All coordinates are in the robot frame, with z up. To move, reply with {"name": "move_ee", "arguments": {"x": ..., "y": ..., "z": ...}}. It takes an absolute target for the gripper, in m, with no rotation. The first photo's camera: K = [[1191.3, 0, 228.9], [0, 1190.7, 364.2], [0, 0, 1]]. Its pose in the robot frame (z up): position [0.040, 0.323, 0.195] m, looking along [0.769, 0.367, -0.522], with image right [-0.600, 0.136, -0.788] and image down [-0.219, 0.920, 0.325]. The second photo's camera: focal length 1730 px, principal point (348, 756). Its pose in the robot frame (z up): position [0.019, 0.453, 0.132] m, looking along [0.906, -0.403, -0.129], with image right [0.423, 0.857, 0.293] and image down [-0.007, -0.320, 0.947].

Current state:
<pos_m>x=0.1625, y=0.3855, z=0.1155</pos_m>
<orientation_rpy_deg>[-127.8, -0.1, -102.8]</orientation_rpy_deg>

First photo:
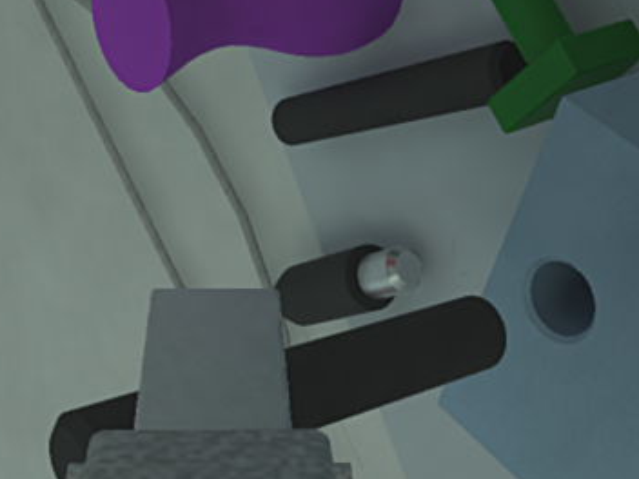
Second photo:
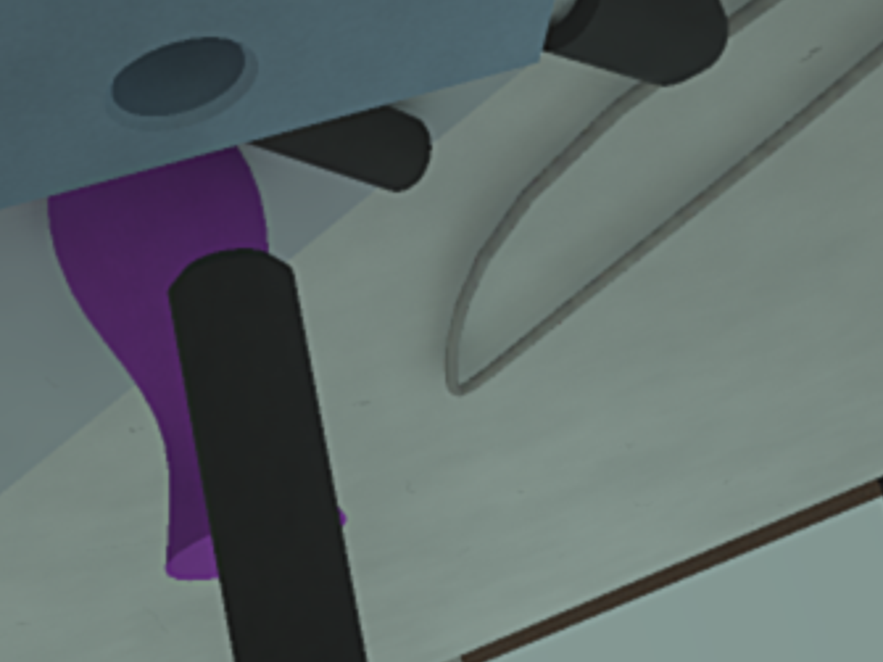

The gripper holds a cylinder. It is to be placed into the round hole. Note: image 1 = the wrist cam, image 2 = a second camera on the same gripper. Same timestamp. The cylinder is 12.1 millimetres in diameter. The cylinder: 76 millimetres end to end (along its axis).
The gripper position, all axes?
x=0.1625, y=0.3855, z=0.1155

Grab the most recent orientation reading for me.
[-127.8, -0.1, -102.8]

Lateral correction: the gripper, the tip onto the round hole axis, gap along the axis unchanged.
{"name": "move_ee", "arguments": {"x": 0.1627, "y": 0.3864, "z": 0.1155}}
